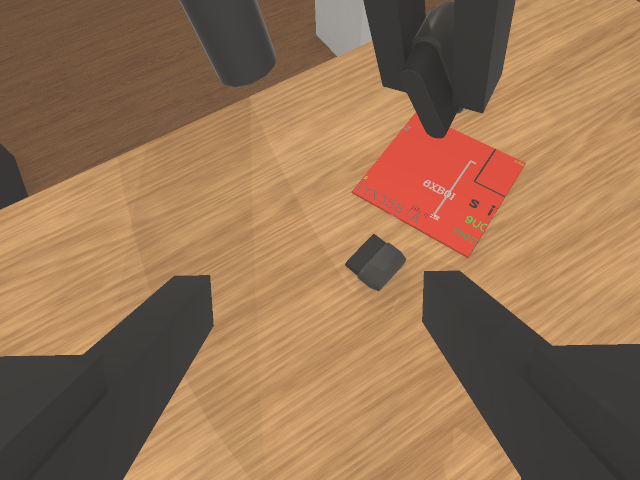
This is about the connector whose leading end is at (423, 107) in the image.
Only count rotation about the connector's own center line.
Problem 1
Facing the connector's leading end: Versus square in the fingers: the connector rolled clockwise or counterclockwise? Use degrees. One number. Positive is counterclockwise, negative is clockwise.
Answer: +19
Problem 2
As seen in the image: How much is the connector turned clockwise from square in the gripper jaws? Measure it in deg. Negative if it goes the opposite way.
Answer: -19
